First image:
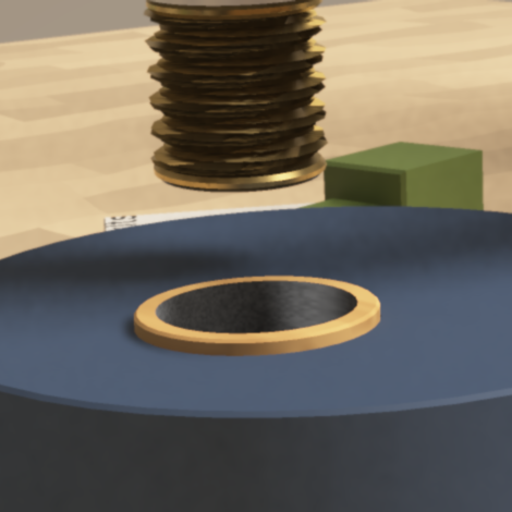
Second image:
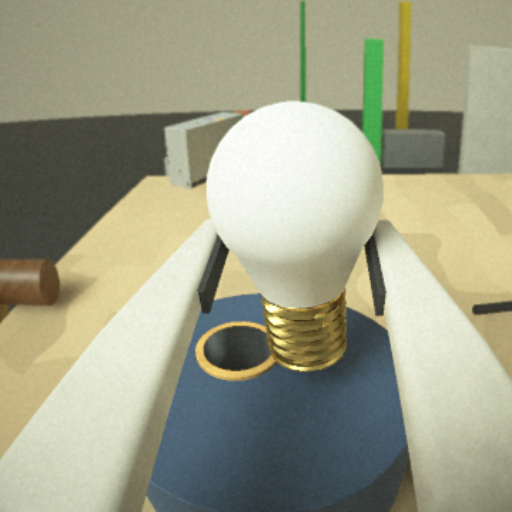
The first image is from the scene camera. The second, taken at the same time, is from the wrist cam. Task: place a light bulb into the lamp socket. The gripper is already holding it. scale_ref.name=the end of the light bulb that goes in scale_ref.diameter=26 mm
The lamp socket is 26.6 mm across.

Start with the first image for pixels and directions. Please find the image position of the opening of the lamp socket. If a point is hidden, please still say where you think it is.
[256, 305]

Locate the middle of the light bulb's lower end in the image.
[239, 172]

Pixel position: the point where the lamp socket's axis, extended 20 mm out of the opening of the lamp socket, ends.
[248, 155]

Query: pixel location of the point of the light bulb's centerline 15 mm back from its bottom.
[236, 69]

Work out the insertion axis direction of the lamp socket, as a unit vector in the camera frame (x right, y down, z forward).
[0.05, 0.96, 0.27]

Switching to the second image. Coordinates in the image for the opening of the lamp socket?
[238, 346]

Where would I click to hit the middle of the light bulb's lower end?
[308, 347]

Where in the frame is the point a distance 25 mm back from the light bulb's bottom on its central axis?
[302, 285]

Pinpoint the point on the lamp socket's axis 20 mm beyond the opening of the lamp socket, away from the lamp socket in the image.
[232, 304]

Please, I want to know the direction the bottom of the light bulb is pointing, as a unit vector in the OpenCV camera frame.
[0.05, 0.95, 0.30]

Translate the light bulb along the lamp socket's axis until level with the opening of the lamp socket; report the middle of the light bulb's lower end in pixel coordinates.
[308, 372]

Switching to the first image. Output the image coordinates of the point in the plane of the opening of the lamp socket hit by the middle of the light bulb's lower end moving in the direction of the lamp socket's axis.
[244, 254]

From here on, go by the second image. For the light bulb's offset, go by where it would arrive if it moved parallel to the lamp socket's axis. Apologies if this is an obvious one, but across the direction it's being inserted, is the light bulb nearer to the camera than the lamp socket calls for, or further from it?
nearer

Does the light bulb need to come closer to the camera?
No.

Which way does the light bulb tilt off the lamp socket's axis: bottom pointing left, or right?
Right

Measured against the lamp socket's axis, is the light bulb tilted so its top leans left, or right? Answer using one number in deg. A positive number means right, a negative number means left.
-3

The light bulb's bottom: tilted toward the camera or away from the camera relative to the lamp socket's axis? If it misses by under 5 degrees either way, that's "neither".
neither

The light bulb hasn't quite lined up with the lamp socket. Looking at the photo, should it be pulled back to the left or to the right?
It should be pulled back to the left.

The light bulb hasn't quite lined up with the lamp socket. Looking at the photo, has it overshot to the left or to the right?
It has overshot to the right.

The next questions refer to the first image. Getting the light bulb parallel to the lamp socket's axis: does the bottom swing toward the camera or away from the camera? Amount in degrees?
3 degrees toward

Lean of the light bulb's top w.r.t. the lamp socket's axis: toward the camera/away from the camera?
Toward
